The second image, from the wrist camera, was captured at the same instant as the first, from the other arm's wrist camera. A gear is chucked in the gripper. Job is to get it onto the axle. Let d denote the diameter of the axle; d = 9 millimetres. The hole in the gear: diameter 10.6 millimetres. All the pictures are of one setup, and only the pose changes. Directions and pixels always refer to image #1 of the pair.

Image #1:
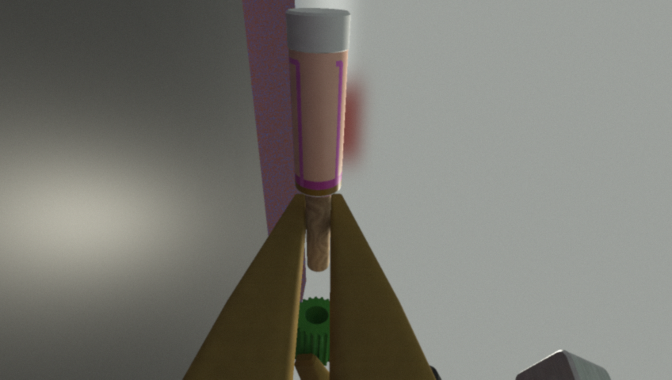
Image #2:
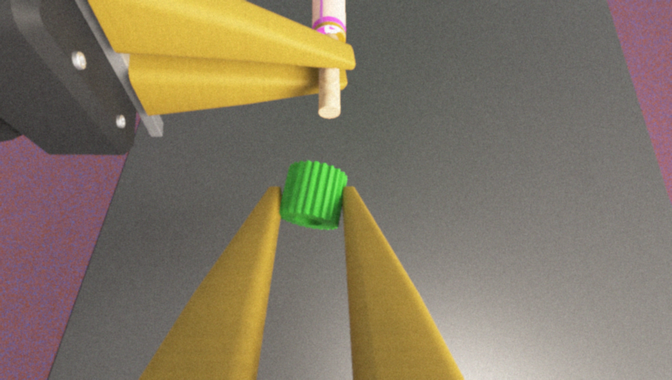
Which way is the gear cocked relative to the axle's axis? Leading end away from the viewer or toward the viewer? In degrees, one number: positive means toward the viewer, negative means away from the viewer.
-10.5
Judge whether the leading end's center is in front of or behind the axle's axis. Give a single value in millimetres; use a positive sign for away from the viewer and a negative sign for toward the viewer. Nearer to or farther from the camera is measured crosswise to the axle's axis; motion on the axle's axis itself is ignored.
-4.6
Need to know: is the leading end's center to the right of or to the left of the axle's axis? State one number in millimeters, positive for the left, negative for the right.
0.6
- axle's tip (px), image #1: (318, 263)
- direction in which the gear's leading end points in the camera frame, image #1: [0.06, -0.91, -0.41]

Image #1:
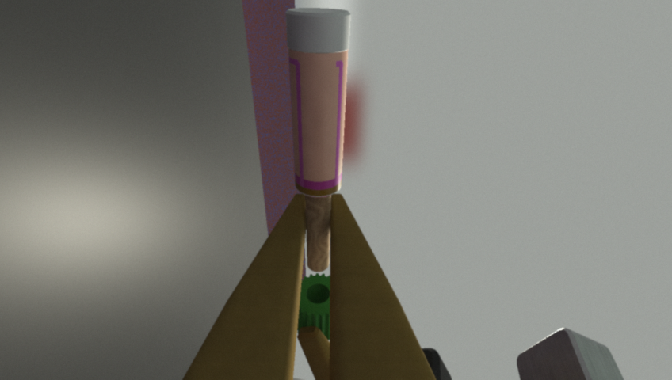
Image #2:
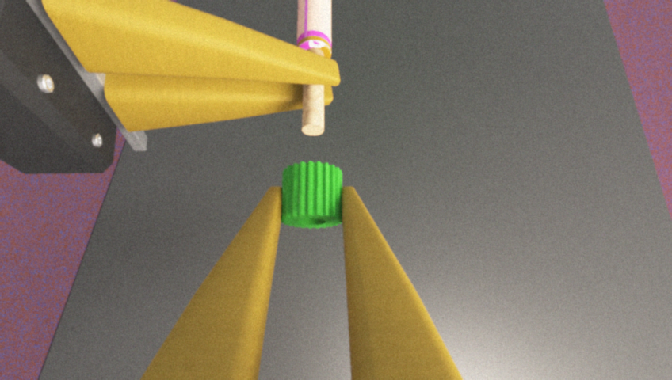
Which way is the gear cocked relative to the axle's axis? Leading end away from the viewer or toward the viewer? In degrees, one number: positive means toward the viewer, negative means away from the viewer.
0.0
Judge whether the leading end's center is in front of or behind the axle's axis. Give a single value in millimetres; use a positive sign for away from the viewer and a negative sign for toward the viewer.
0.0
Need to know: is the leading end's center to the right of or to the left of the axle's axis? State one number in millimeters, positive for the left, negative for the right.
0.0
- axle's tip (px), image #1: (318, 263)
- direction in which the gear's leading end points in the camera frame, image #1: [0.03, -0.82, -0.57]

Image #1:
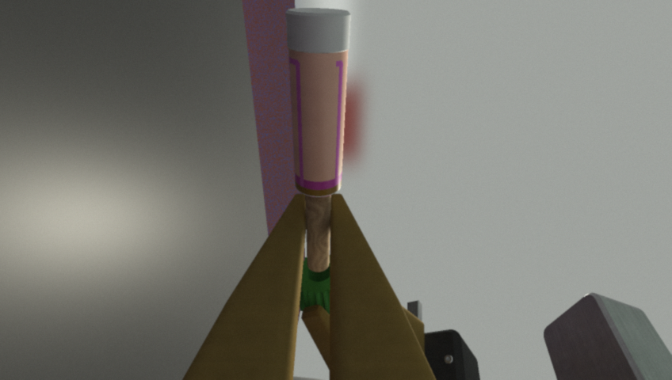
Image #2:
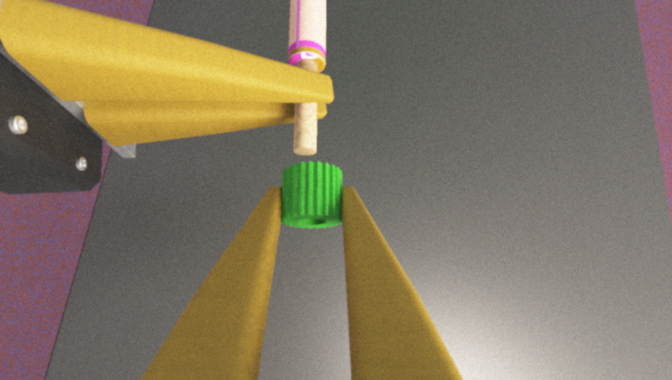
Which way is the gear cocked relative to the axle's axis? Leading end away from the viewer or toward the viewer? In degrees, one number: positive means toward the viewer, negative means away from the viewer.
-1.2
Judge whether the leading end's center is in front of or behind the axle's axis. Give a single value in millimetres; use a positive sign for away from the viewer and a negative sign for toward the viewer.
3.1
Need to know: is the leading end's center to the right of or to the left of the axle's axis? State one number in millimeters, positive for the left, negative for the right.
-0.5
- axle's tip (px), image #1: (318, 263)
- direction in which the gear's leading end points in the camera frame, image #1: [-0.09, -0.83, -0.55]

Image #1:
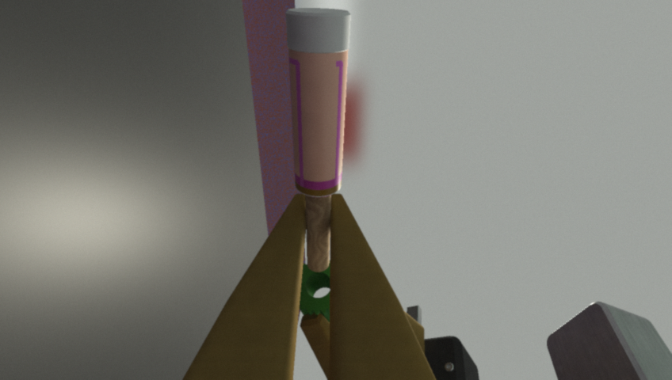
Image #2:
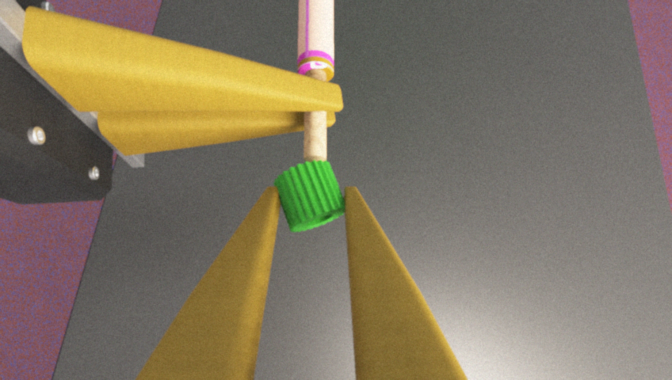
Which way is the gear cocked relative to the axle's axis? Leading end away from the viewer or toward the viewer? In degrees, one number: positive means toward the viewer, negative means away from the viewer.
19.5
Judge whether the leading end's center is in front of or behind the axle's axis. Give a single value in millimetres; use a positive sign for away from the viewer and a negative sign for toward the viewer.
-5.2
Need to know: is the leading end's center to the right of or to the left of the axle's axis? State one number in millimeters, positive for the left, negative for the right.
-0.2
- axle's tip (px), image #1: (318, 263)
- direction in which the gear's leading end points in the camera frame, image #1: [-0.10, -0.58, -0.81]
